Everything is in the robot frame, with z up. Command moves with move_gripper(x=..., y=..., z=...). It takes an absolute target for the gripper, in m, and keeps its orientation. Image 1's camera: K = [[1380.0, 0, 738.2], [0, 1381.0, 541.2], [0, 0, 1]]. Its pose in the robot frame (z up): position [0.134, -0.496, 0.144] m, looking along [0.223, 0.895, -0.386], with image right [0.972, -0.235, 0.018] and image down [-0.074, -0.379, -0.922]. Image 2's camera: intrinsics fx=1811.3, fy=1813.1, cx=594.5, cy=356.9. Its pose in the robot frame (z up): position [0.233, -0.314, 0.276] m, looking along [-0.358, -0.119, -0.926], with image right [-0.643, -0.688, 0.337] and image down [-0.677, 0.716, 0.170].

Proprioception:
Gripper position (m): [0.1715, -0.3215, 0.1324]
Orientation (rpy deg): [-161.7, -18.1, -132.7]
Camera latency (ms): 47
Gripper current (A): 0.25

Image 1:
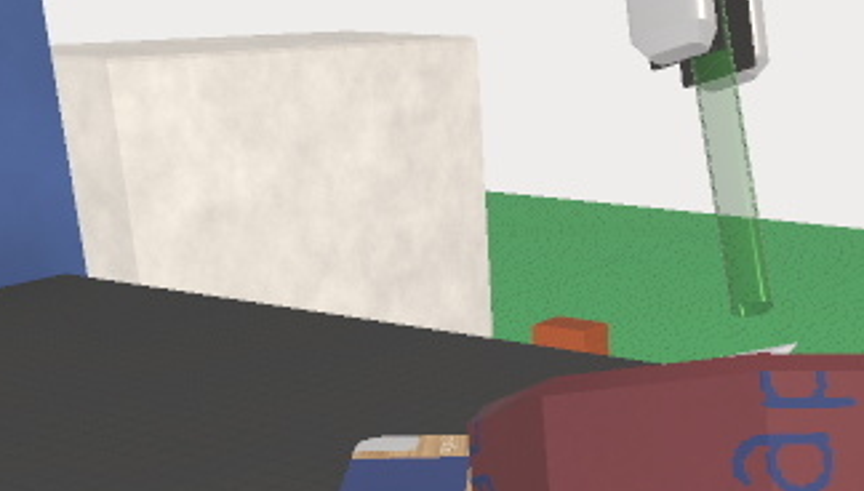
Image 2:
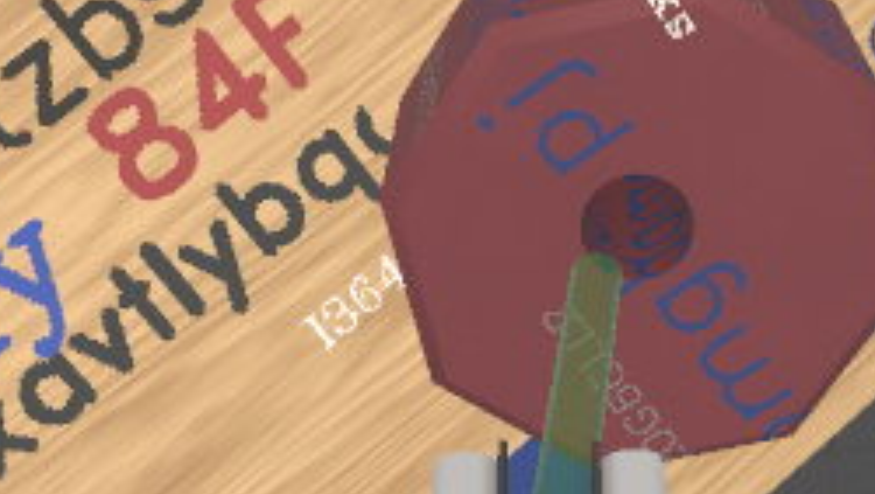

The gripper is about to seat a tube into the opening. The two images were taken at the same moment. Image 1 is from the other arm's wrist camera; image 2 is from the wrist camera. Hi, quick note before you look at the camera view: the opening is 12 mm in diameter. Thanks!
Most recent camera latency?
47 ms

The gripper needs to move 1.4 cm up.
move_gripper(x=0.1715, y=-0.3215, z=0.1464)
